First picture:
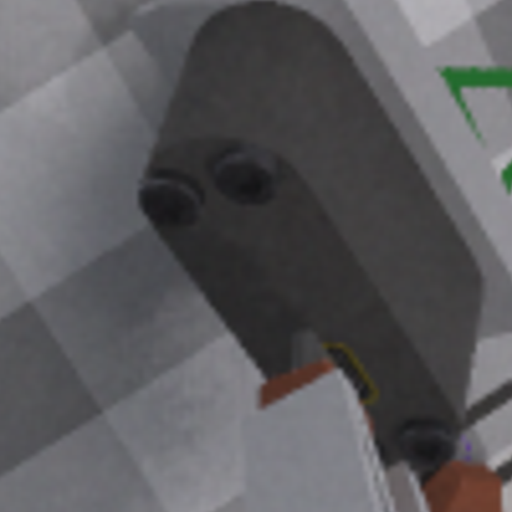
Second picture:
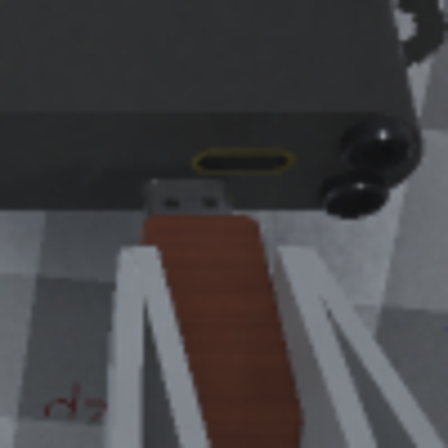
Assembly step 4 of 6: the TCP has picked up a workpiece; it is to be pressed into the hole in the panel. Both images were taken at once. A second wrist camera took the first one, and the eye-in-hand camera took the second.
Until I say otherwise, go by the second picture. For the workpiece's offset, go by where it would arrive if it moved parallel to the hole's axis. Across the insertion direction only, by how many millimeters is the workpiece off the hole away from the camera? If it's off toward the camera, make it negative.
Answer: -2 mm
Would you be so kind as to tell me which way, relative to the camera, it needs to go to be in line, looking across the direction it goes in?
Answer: Away from the camera
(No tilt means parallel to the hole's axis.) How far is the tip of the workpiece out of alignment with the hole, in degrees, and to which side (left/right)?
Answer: 2.8 degrees, left
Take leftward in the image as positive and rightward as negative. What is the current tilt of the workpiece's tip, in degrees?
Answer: 2.8°
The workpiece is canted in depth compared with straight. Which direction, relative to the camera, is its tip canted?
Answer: Away from the camera
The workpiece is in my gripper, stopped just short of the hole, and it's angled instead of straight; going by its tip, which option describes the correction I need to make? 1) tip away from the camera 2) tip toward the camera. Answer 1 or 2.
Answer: 2
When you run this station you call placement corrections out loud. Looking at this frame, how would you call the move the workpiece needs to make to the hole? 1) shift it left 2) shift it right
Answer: 2
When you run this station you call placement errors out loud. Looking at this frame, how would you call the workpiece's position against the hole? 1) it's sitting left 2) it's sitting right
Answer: 1
